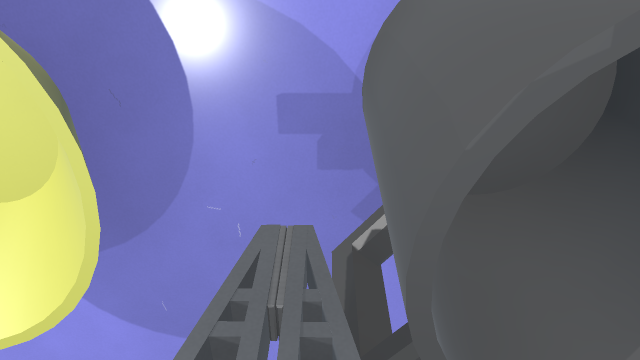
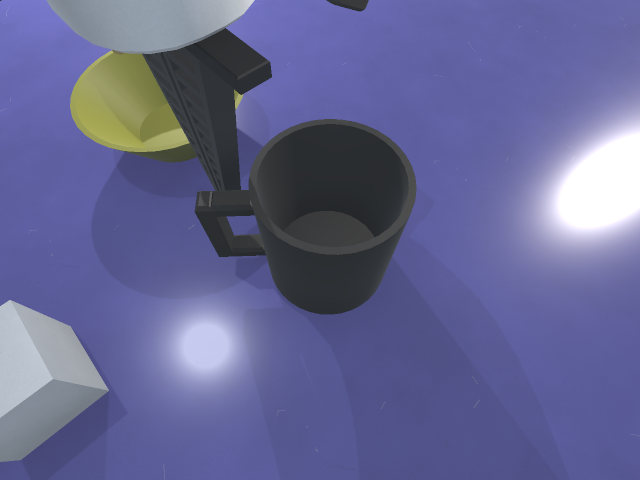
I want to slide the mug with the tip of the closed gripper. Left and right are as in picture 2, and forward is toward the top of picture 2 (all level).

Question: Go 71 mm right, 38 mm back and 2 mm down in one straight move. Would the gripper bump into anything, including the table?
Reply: Yes.
